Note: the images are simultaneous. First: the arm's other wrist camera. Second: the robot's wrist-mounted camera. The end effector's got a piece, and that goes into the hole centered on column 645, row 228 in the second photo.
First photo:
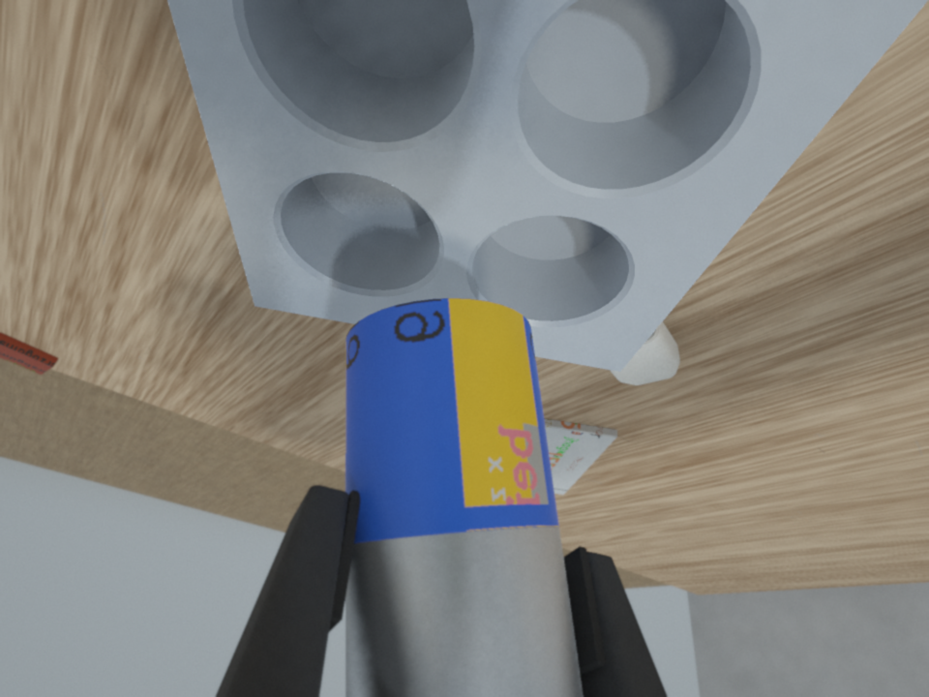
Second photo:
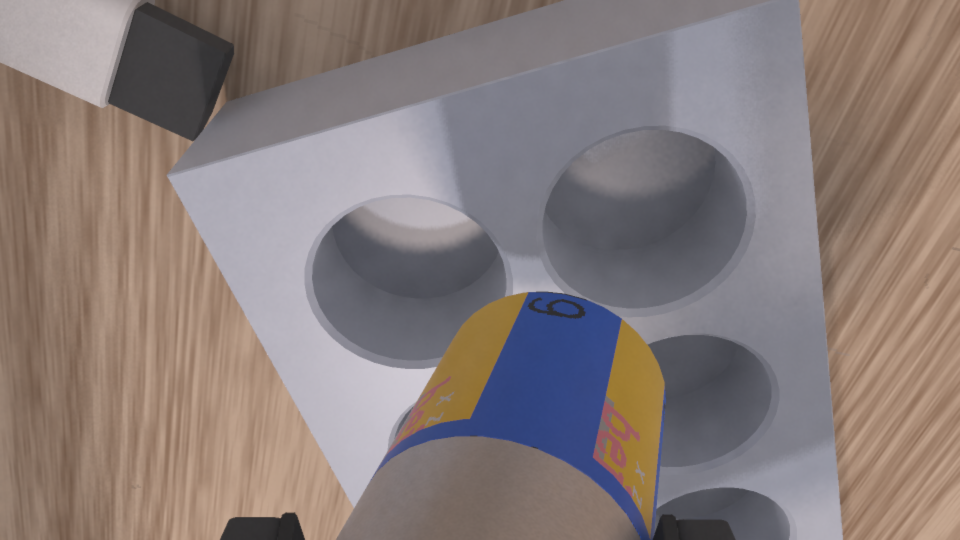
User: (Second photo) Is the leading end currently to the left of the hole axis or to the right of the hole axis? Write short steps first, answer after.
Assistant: Leading end at (552, 389), hole at (645, 228)
Gap along the axis ≈ 26.1 mm
Pushed straight in, it lands at (541, 291)
Its miss has a component of 115.4 px to the left
Scale that way ≈ 5.84 px/mm
Offset = 115.4 / 5.84 = 19.8 mm
=> left
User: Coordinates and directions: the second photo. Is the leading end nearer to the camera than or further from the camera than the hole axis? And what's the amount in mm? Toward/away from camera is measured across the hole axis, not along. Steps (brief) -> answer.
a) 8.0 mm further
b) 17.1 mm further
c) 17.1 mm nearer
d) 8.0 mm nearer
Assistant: The second photo: leading end at (552, 389), hole at (645, 228)
The first photo: leading end at (439, 338), hole at (360, 242)
Let g be the gap along the axis, d the offset away from the second photo's camera, and s the offset to the right in the second photo
s ≈ -19.8 mm
In the second photo it looks 17.9 mm out along the axis: 0.52 g + 0.85 d + 0.12 s = 17.9
In the first photo it looks 11.8 mm out along the axis: 0.74 g - 0.66 d + 0.11 s = 11.8
Solving: g = 26.0 mm, d = 8.0 mm
=> a
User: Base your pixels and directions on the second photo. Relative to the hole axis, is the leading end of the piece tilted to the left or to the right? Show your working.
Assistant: Leading end at (552, 389)
20 mm back along its center line: (523, 478)
If it were straight, that would be at (563, 495)
The difference has a component of 34.5 px to the left
At about 7.88 px/mm, that's 34.5 / 7.88 = 4.4 mm
Its back end leans asin(4.4 / 20) = 13° that way, so its leading end points to the right
=> right
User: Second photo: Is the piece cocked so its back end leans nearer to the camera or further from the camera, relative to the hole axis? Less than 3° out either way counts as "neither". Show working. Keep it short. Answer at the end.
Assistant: Leading end at (552, 389)
20 mm back along its center line: (523, 478)
If it were straight, that would be at (563, 495)
The difference has a component of 19.3 px nearer to the camera
At about 5.64 px/mm, that's 19.3 / 5.64 = 3.4 mm
Its back end leans asin(3.4 / 20) = 10° that way, so its leading end points further from the camera
=> nearer
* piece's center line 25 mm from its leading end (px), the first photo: (449, 480)
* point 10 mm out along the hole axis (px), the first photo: (349, 277)
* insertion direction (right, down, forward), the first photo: [0.10, -0.83, 0.55]
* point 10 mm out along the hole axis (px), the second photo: (656, 259)
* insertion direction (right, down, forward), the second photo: [0.00, -0.52, 0.85]
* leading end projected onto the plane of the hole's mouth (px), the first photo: (455, 235)
